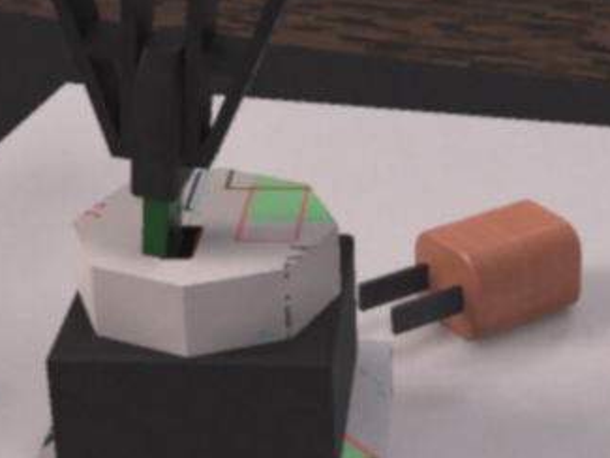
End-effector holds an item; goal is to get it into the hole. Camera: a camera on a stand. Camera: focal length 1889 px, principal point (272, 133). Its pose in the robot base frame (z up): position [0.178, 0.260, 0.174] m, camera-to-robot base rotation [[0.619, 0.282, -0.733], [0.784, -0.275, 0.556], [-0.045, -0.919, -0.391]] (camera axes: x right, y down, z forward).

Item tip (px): (161, 242)
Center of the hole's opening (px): (181, 242)
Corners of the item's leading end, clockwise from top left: (158, 226), (182, 229), (165, 259), (140, 255)
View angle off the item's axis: 62.7 degrees
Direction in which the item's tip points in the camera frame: [-0.05, 0.91, 0.40]
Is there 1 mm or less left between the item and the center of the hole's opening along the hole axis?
Yes
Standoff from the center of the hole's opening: 0.4 mm
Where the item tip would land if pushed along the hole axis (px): (162, 244)
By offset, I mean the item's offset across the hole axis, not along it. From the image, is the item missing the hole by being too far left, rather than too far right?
Yes
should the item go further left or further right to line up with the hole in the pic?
further right
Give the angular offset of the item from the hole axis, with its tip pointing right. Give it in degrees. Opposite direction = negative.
-5.6
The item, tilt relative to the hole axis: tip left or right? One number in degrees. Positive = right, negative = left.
-5.6
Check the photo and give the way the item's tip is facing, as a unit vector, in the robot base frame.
[-0.07, -0.07, -0.99]
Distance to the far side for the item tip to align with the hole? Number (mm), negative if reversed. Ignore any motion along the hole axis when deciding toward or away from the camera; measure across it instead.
0.3
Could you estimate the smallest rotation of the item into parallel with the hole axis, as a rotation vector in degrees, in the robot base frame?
[4, -4, 0]
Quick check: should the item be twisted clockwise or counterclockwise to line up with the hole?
counterclockwise
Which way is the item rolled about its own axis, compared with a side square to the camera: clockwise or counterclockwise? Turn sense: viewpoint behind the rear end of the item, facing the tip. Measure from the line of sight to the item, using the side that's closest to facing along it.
Clockwise
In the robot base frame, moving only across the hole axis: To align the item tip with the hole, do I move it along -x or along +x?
+x
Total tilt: 5.7 degrees
